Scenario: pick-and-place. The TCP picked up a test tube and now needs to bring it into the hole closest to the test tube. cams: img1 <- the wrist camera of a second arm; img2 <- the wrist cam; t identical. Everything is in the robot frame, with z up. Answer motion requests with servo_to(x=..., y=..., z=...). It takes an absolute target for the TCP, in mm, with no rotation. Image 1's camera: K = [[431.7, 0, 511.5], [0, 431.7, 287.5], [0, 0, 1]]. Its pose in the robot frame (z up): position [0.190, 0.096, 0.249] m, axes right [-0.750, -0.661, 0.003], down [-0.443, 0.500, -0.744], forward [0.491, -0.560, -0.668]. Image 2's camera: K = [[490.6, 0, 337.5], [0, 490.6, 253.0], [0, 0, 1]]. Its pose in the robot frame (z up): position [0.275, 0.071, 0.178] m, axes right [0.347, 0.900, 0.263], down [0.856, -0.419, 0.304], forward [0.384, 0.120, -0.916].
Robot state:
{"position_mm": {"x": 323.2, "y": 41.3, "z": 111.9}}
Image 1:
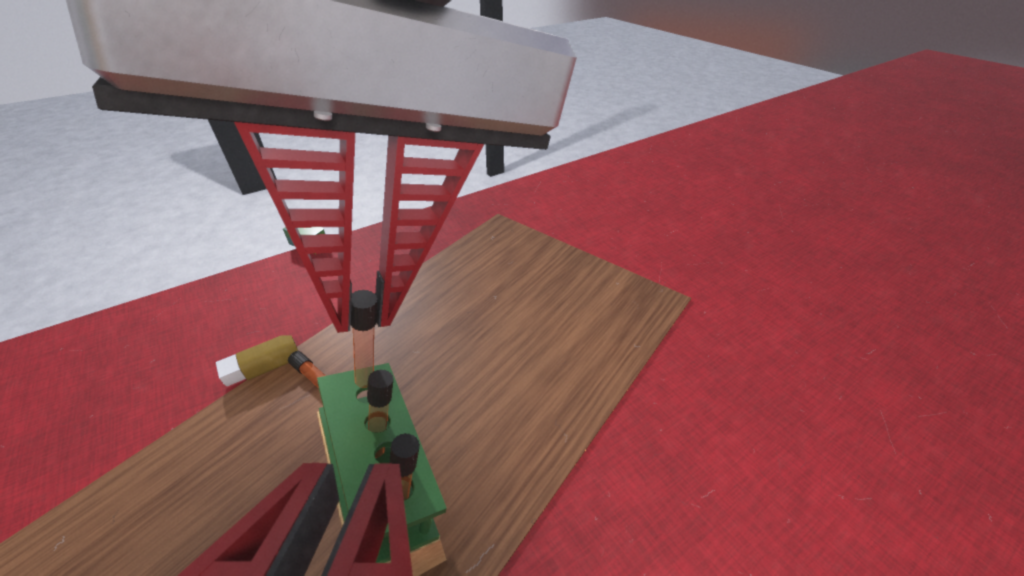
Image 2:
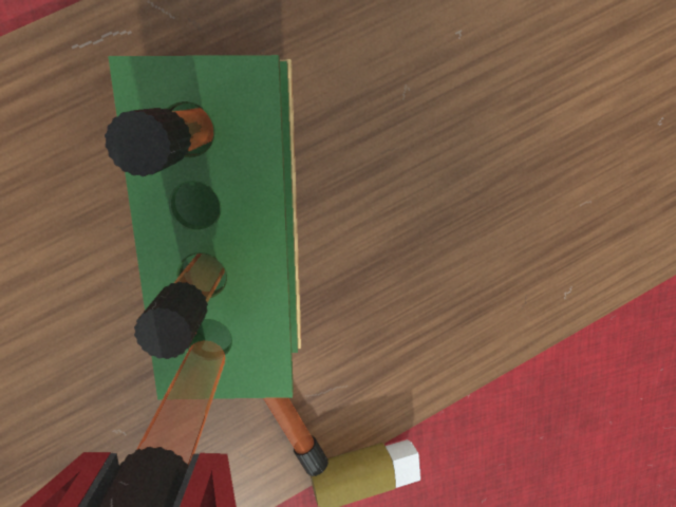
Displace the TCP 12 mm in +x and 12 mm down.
servo_to(x=335.2, y=41.3, z=99.9)

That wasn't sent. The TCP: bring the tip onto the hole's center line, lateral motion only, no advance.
servo_to(x=325.5, y=36.9, z=111.1)
